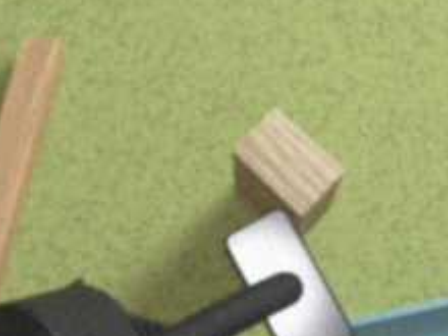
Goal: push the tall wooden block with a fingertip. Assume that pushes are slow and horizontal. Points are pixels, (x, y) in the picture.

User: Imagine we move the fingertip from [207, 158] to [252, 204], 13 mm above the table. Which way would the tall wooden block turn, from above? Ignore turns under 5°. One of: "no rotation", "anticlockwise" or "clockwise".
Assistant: anticlockwise
